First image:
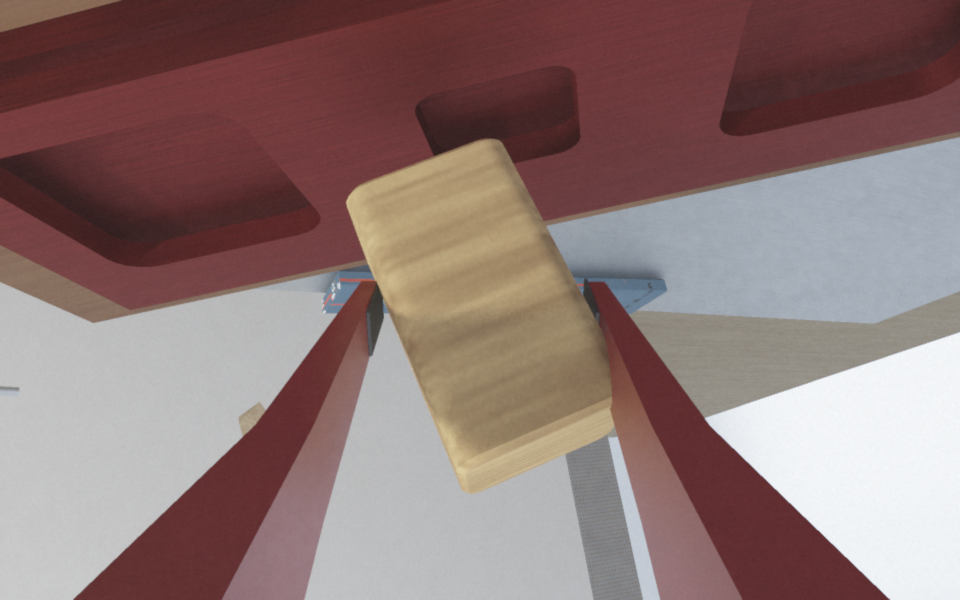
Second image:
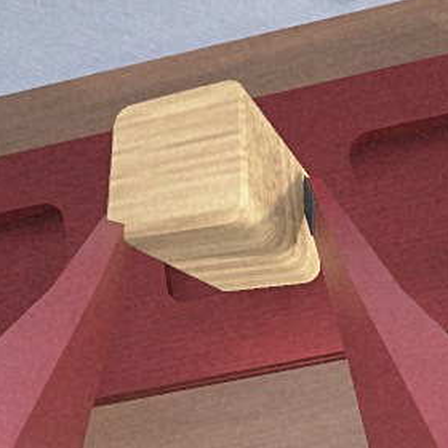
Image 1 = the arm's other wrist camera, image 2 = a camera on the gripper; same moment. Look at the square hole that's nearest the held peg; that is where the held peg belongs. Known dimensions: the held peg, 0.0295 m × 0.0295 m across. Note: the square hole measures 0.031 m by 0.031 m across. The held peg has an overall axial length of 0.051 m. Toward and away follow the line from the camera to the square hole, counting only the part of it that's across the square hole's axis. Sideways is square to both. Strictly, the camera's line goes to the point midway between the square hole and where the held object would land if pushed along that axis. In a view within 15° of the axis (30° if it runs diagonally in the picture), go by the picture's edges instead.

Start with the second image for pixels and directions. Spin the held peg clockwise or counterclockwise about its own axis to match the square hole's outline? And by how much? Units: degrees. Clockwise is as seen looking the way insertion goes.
9° counterclockwise
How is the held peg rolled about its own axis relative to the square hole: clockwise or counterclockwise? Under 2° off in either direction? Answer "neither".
Clockwise
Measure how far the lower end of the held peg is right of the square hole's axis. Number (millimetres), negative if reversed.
+14.6
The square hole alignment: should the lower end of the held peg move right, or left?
Left
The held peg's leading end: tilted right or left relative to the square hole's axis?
Right
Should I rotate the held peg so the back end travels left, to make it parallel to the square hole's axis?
No
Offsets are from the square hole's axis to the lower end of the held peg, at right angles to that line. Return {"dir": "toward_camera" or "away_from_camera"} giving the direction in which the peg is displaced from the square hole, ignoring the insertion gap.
{"dir": "toward_camera"}
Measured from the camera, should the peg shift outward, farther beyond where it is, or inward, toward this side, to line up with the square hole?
Outward
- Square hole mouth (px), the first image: (502, 126)
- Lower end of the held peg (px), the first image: (428, 201)
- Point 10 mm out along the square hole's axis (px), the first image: (510, 169)
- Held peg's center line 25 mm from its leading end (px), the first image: (481, 314)
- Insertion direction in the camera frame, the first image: [-0.15, -0.93, 0.34]
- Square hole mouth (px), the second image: (213, 244)
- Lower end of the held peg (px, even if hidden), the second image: (264, 233)
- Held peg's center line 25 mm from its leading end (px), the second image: (226, 202)
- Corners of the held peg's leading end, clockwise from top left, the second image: (217, 194), (310, 177), (318, 278), (217, 289)
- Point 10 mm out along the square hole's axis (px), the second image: (206, 232)
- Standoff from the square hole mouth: 16.6 mm
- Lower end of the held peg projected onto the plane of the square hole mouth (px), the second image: (269, 253)
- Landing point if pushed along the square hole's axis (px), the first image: (417, 127)
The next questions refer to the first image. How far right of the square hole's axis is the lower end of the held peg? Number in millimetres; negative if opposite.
-16.6
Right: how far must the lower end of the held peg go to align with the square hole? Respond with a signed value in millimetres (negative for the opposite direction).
+16.6
